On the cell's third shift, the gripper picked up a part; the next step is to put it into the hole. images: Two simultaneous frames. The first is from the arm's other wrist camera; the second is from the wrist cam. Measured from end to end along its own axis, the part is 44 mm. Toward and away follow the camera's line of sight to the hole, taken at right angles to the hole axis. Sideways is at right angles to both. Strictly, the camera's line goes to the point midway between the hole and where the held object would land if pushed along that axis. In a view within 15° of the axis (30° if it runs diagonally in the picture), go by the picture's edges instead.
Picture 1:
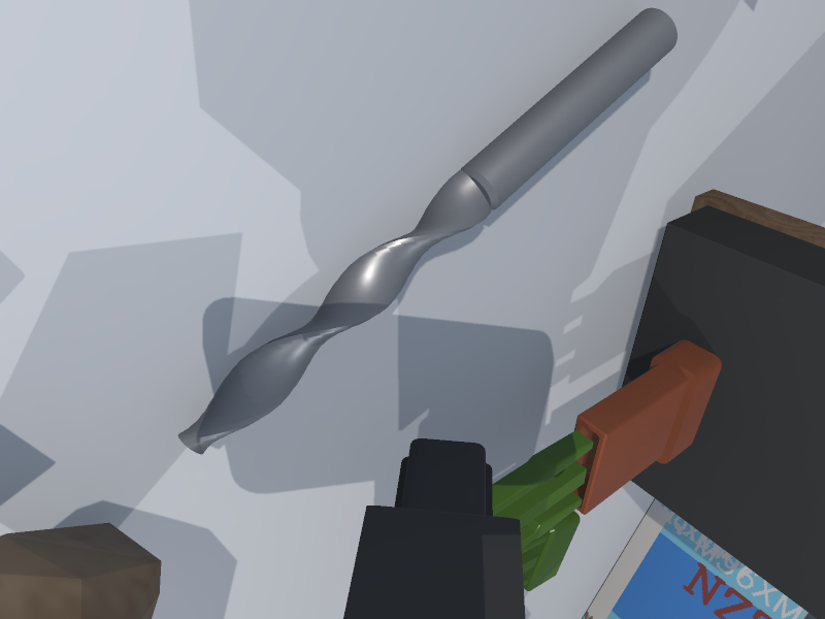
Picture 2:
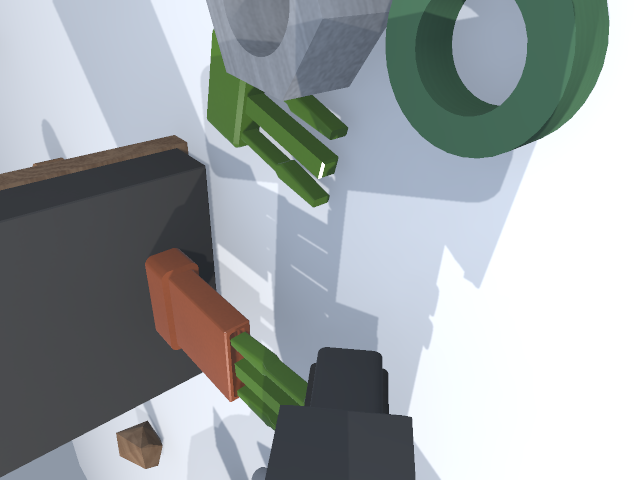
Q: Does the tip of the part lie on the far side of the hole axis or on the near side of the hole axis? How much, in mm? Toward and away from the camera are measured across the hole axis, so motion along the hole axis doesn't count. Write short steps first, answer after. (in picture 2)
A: Picture 2: leading end at [241, 364], hole at [240, 363]
Picture 1: leading end at [578, 468], hole at [580, 467]
Let g be the gap along the axis, d the offset away from picture 2's camera, and s the offset downward in picture 2
s ≈ 0.0 mm
In picture 2 it looks 0.5 mm out along the axis: 0.78 g + 0.62 d = 0.5
In picture 1 it looks 0.5 mm out along the axis: 0.79 g - 0.36 d - 0.5 s = 0.5
Solving: g = 0.6 mm, d = 0.0 mm
Answer: 0.0 mm

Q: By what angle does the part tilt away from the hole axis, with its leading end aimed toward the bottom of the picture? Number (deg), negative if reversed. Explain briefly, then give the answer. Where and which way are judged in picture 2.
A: Leading end at [241, 364]
10 mm back along its center line: [264, 385]
If it were straight, that would be at [263, 386]
The difference has a component of 1.7 px toward the top of the picture
At about 4.12 px/mm, that's 1.7 / 4.12 = 0.4 mm
Its rear end leans asin(0.4 / 10) = 2° that way, so its leading end points toward the bottom of the picture
Answer: 2

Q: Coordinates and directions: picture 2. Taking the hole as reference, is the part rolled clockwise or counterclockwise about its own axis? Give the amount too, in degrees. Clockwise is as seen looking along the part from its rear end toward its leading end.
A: Counterclockwise, 1 degree

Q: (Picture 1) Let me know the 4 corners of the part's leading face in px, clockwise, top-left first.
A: [576, 429], [593, 441], [580, 505], [565, 492]

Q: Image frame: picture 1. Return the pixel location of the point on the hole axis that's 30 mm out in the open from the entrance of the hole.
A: [479, 538]

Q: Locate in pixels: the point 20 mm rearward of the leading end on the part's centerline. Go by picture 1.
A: [511, 515]

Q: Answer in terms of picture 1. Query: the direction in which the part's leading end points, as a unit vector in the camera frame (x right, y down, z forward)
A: [0.80, -0.35, 0.48]

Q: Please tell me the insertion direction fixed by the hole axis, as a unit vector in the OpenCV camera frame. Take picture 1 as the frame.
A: [0.79, -0.32, 0.52]

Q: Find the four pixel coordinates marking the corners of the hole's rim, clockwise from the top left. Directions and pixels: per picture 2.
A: [229, 334], [246, 326], [249, 389], [234, 398]

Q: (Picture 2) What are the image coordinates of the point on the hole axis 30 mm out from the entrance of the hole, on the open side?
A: [313, 436]

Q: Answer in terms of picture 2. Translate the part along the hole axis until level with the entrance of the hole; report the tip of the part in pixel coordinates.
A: [240, 363]

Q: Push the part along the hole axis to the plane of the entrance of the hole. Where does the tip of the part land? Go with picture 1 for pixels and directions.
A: [580, 467]

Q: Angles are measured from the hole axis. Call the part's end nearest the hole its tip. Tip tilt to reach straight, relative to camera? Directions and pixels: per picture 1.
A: 3° away from the camera.

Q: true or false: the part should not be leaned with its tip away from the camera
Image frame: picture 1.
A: false
